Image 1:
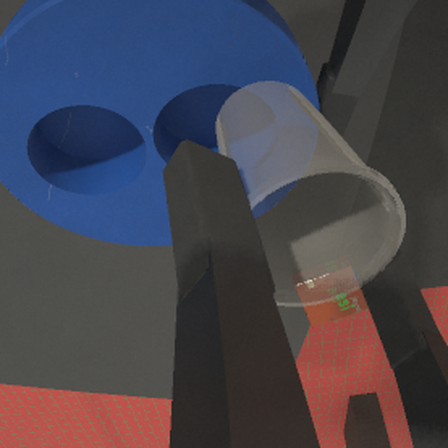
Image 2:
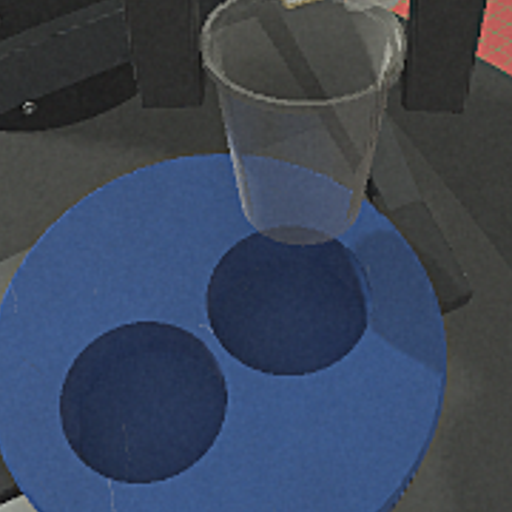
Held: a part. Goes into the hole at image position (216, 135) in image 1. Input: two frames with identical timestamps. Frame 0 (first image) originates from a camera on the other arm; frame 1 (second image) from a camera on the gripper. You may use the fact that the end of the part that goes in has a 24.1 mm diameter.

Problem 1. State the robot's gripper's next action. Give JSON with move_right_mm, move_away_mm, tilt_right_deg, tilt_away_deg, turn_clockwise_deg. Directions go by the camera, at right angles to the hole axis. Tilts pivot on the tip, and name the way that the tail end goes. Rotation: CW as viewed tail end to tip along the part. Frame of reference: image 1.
{"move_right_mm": -12.9, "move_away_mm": 10.9, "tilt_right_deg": -7, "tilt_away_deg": 7, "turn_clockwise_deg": 0}
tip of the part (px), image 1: (265, 125)
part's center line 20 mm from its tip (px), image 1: (288, 173)
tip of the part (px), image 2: (301, 198)
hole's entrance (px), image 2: (288, 298)
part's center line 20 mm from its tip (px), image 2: (302, 128)
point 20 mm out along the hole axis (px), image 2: (287, 252)
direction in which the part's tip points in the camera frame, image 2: [0.03, 0.43, 0.90]
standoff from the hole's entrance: 12.2 mm
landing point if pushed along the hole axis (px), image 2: (301, 228)
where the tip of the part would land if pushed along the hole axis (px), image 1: (258, 97)

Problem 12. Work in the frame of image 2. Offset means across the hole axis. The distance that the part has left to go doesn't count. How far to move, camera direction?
16.6 mm toward the camera.
